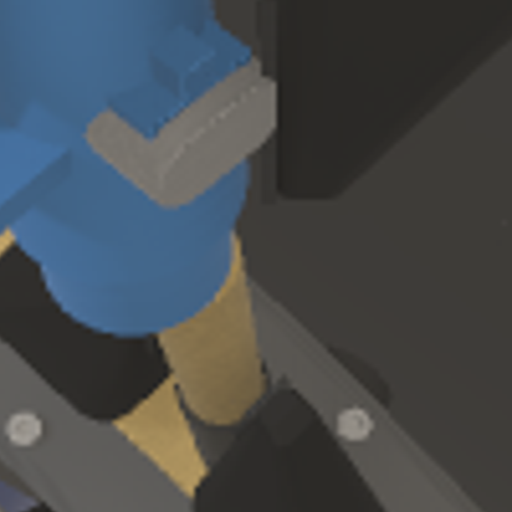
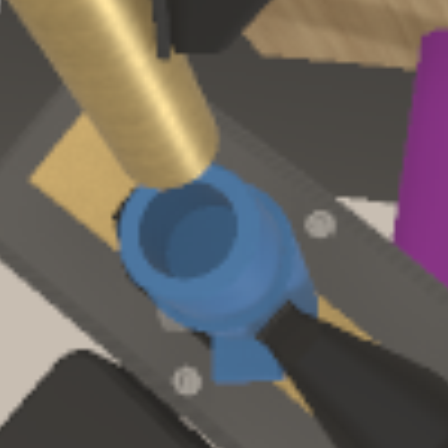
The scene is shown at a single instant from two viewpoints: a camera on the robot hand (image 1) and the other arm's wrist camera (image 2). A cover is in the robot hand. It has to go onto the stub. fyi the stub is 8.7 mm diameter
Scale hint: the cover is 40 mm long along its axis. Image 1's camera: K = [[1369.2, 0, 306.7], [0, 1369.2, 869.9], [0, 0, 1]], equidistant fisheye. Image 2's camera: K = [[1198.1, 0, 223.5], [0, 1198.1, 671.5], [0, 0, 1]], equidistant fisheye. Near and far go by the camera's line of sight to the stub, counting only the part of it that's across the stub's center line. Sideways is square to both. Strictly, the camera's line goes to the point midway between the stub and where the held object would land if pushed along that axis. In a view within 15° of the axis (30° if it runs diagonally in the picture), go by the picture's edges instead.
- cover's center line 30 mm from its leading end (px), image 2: (259, 292)
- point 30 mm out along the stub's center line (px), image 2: (231, 261)

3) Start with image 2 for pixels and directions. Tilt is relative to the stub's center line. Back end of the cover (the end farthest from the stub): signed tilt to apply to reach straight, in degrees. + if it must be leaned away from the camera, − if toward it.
-4°
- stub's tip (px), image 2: (167, 143)
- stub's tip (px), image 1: (185, 259)
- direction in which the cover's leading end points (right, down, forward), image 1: [-0.03, 0.03, 1.00]
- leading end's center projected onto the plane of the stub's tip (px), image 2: (159, 184)
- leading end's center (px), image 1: (137, 251)
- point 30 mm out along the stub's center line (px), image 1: (135, 92)
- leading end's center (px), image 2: (187, 229)
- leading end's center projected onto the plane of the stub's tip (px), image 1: (155, 297)

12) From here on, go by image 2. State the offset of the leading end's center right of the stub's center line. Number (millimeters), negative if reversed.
-2.2

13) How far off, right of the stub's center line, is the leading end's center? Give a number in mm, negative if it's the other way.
-2.2

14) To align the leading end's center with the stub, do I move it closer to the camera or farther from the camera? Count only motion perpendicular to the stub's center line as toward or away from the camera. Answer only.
farther

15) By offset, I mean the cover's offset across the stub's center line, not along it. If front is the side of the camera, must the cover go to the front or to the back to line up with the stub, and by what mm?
To the back, 3.2 mm.

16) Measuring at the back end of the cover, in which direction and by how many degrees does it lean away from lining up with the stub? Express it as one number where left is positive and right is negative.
-7°

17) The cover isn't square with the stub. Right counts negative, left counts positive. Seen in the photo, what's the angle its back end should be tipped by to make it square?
7°
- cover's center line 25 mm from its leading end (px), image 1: (98, 47)
